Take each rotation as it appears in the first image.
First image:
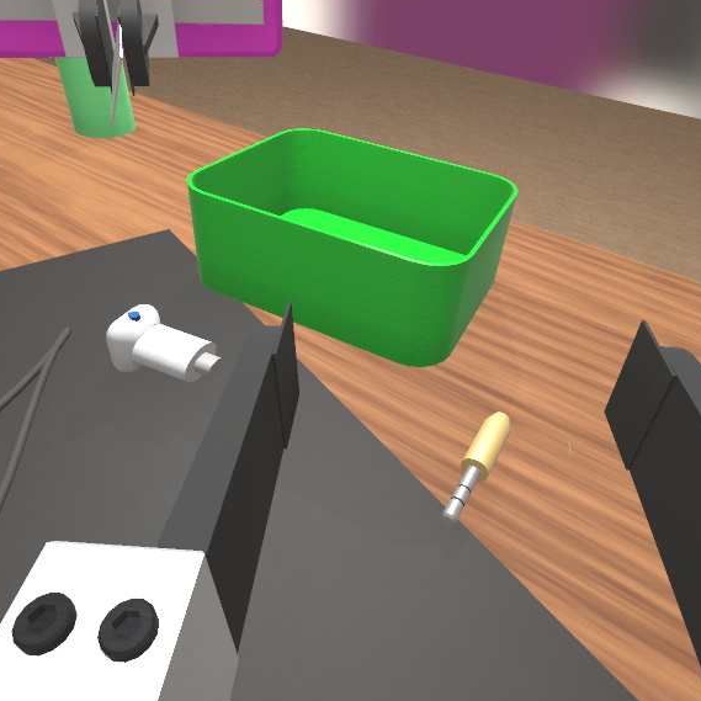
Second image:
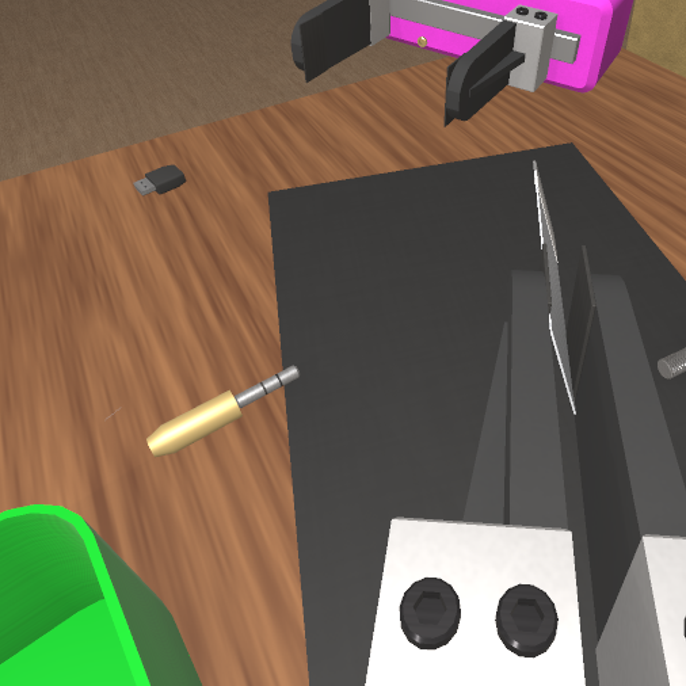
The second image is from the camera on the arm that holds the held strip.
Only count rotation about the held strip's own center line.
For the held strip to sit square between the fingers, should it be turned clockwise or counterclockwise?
counterclockwise
